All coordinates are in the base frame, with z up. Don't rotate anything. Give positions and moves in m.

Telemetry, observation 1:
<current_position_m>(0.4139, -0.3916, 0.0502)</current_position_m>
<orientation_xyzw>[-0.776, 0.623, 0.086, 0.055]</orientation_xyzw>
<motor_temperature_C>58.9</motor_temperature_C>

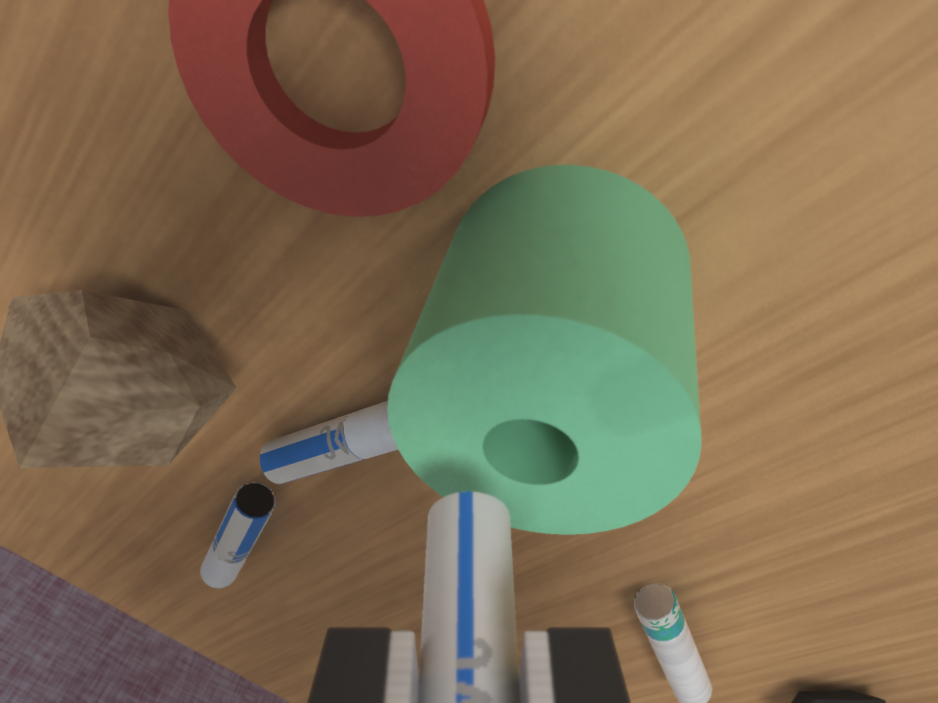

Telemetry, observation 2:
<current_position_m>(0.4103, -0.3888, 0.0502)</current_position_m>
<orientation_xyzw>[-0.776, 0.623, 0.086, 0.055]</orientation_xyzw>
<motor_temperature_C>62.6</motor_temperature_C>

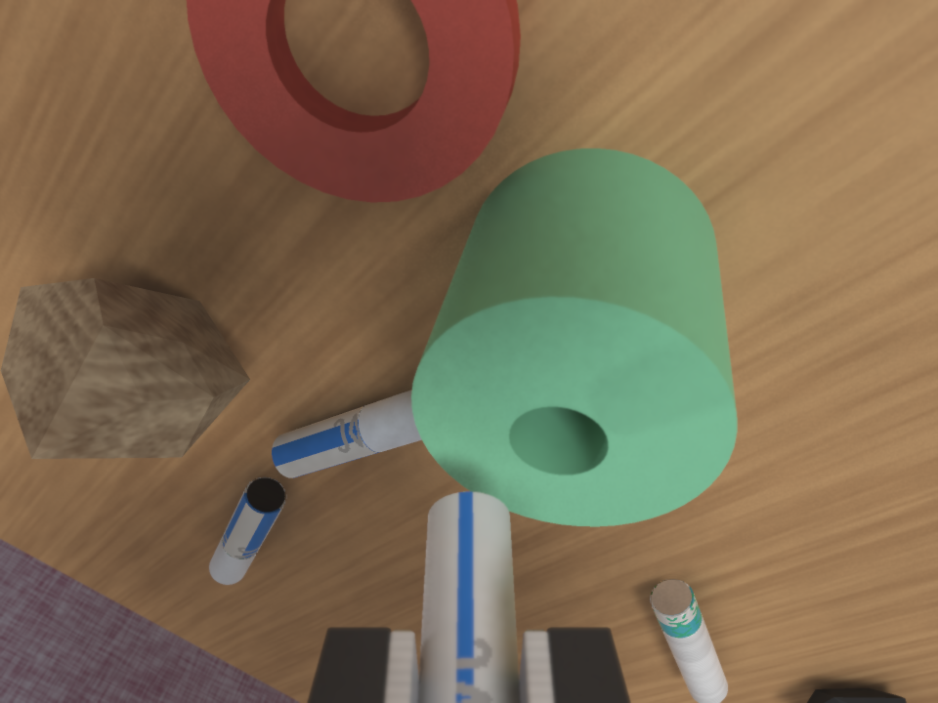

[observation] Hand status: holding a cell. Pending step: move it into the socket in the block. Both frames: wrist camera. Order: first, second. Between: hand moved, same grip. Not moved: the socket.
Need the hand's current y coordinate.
-0.3888 m

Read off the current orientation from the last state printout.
[-0.776, 0.623, 0.086, 0.055]
